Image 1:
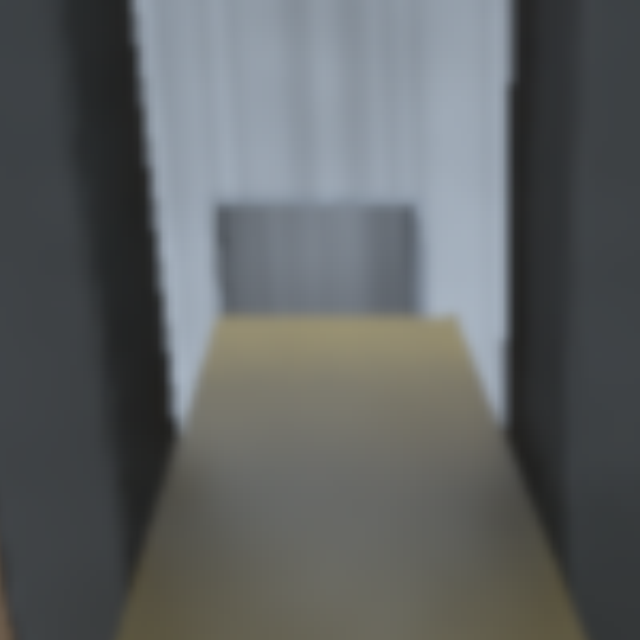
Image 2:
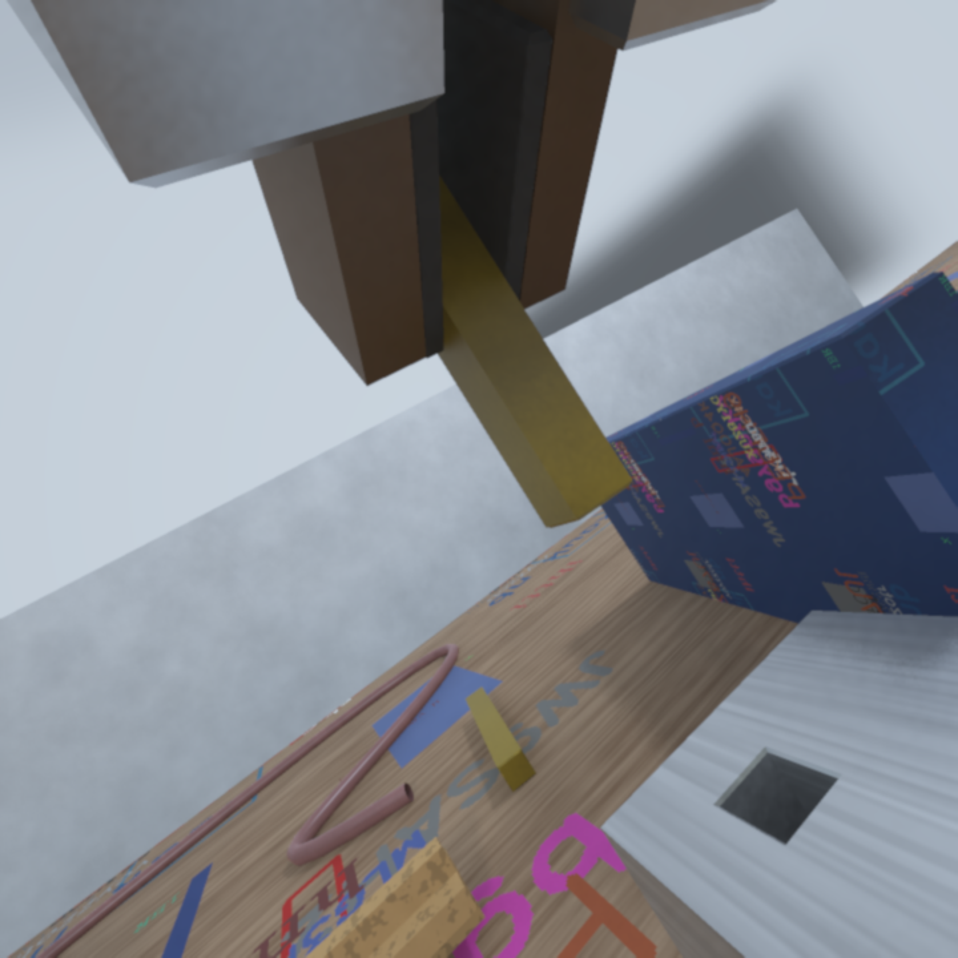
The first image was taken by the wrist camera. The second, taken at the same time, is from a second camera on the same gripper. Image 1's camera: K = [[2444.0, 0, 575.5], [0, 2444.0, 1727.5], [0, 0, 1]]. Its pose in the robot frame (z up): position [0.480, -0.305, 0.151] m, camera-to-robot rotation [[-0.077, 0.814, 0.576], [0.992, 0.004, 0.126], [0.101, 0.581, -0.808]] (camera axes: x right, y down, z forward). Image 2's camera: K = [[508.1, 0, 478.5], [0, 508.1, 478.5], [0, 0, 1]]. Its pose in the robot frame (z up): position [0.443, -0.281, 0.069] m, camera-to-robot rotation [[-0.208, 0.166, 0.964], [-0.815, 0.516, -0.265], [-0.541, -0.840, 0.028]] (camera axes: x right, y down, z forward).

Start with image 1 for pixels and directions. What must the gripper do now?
It's lined up and straight, so guide it straight in.
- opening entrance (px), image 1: (323,320)
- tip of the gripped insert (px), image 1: (342,447)
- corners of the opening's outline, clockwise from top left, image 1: (216,205), (417,204), (424,429), (232,431)
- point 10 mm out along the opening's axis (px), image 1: (327,348)
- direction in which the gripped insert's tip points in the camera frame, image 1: [-0.08, -0.58, 0.81]
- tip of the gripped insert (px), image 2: (589,507)
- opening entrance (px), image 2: (774,790)
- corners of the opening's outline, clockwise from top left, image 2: (765,749), (836,775), (784,841), (717,803)
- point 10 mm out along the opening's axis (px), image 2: (720,707)
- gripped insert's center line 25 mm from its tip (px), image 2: (464,308)
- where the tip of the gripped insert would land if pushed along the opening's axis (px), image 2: (772,790)
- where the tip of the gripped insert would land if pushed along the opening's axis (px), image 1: (324,324)
